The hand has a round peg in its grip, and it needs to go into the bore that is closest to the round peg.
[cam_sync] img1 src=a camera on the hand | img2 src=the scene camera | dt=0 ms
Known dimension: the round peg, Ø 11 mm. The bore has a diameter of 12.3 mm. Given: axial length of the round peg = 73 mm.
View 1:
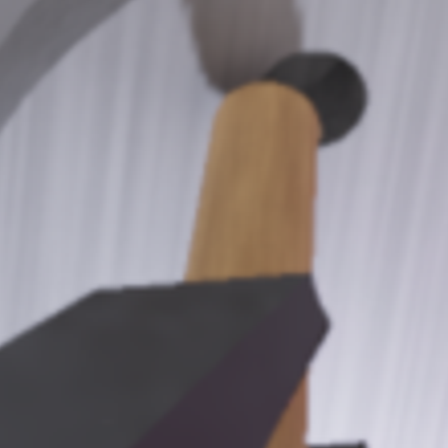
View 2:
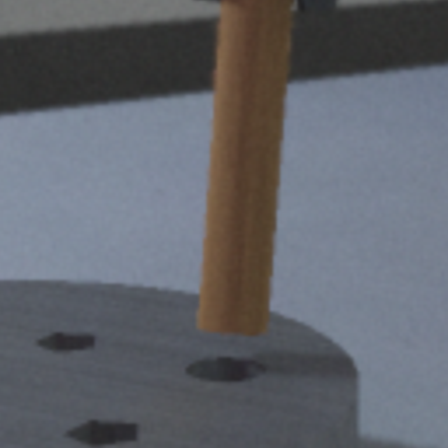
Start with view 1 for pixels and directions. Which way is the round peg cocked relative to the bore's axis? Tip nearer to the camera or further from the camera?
Further
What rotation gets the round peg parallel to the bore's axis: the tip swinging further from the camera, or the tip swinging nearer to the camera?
Nearer
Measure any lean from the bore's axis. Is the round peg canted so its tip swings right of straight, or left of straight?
Right
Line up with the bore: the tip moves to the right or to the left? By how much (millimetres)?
Right, 5.7 mm
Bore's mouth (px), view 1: (312, 100)
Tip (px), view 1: (266, 129)
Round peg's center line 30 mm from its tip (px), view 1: (251, 260)
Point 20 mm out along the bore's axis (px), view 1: (344, 176)
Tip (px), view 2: (232, 330)
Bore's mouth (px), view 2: (225, 369)
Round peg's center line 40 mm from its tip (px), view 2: (252, 71)
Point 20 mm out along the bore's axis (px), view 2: (225, 242)
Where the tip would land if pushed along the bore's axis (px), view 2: (232, 358)
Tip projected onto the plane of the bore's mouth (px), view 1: (260, 112)
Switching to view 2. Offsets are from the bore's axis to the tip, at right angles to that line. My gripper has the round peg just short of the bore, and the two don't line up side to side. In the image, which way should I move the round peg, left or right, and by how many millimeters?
Left, 1.1 mm
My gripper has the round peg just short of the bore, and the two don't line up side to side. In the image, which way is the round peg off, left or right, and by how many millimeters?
Right, 1.1 mm
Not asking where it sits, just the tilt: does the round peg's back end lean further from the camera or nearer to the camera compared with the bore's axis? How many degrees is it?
Further, 9°
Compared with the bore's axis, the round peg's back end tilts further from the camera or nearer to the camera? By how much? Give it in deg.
Further, 9°
